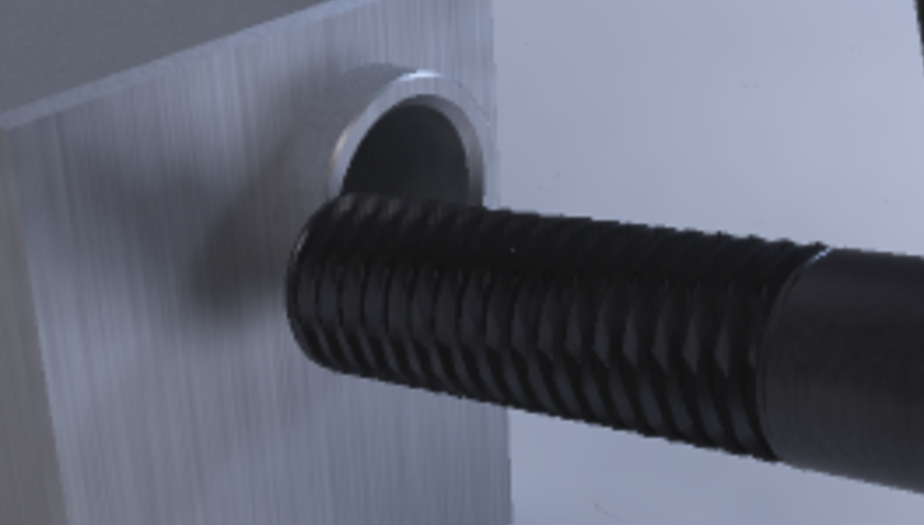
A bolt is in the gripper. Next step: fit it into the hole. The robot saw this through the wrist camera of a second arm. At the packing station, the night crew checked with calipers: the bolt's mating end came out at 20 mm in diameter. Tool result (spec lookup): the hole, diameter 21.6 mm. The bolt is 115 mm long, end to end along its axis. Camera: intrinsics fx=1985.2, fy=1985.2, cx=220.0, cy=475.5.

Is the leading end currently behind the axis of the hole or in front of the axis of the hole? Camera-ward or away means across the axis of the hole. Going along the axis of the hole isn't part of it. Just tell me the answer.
In front
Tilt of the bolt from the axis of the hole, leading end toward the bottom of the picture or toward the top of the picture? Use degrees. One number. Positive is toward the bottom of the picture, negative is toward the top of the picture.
5
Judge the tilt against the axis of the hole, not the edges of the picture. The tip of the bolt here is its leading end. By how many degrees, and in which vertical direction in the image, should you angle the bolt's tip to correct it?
5° up
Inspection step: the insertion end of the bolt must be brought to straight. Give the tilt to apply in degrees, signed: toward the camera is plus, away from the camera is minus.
2°
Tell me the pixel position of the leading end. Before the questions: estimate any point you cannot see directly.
(345, 282)
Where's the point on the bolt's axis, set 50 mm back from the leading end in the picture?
(744, 346)
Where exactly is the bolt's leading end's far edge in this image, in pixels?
(401, 295)
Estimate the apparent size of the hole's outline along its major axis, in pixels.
197 px
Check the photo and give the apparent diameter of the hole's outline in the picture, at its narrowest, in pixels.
126 px
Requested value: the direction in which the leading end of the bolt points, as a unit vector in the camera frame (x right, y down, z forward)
[-0.67, -0.19, 0.72]
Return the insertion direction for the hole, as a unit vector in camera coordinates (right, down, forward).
[-0.67, -0.27, 0.69]
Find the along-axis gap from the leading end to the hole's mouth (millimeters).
1.0 mm
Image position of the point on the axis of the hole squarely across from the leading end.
(419, 205)
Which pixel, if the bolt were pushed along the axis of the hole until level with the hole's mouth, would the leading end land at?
(339, 280)
